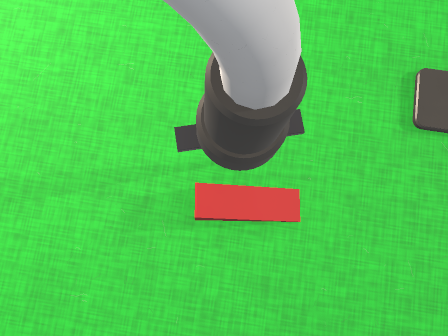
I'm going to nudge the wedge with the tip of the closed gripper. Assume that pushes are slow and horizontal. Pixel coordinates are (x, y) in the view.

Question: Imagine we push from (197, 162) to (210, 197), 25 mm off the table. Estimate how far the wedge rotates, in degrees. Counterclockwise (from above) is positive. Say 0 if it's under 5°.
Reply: 15
